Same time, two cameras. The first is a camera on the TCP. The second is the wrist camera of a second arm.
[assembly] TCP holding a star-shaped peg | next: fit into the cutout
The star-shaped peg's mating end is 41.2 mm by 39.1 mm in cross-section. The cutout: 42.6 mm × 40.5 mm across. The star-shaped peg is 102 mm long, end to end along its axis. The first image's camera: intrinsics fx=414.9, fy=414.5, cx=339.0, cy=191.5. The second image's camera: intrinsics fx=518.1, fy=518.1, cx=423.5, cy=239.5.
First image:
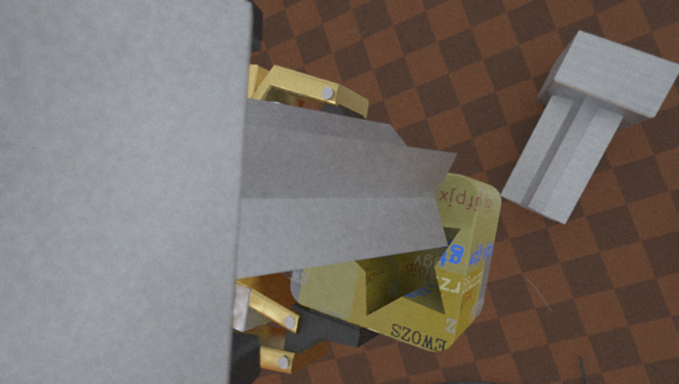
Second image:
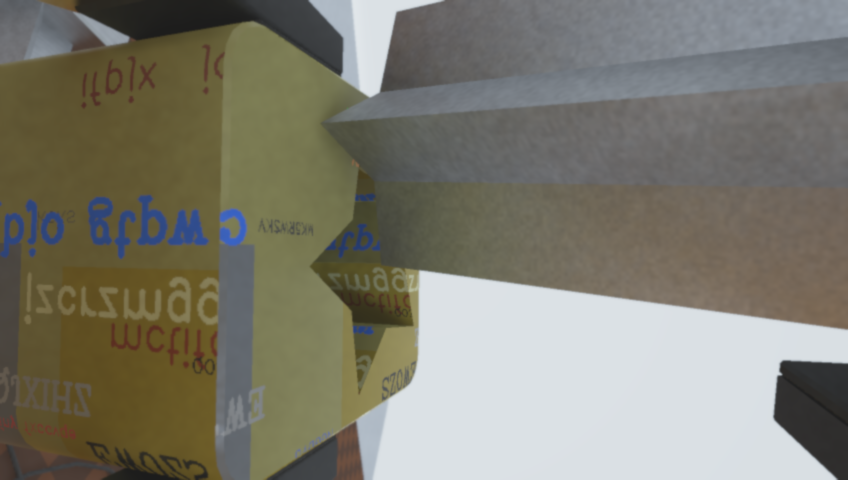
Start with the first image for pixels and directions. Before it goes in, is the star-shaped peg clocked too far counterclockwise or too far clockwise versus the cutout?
counterclockwise

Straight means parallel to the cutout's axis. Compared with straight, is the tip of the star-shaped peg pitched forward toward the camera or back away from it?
The tip is pitched forward toward the camera.

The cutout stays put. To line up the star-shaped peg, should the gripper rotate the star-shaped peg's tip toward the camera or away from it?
Rotate the tip 17° away from the camera.

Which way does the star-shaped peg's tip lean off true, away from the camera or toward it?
Toward

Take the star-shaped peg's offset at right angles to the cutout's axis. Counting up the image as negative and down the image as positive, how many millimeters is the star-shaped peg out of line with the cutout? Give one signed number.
-20 mm

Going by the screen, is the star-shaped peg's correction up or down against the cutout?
The correction is down on the screen.

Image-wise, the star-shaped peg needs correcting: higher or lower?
Lower

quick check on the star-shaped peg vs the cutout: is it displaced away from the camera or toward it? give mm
toward the camera, 6 mm

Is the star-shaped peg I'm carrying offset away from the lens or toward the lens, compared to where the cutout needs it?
It's offset toward the lens.

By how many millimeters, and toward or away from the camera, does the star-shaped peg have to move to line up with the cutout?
6 mm away from the camera.
